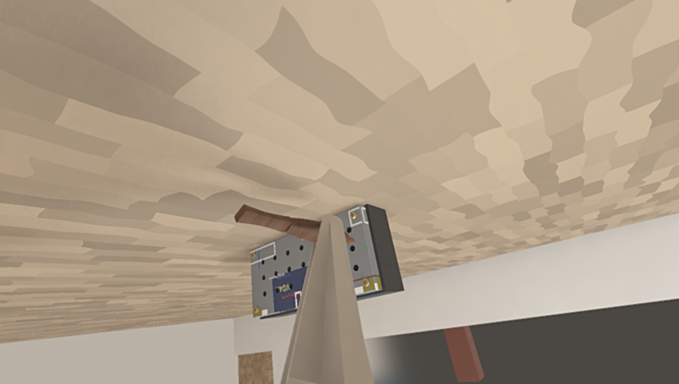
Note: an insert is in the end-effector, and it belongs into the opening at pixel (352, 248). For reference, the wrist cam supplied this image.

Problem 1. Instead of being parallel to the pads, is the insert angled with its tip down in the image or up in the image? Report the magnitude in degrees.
Down, 17.5 degrees
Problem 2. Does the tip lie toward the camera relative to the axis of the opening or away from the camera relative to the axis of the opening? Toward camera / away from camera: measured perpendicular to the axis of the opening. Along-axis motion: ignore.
Toward
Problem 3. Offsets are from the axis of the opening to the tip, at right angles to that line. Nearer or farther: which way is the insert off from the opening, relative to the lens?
Nearer
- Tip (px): x=353, y=240
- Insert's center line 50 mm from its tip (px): x=281, y=223
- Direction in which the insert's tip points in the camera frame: [0.62, 0.27, 0.73]
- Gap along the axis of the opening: 26.0 mm
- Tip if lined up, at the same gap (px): x=325, y=244
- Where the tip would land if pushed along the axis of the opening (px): x=379, y=245
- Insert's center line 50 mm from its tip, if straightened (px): x=280, y=229
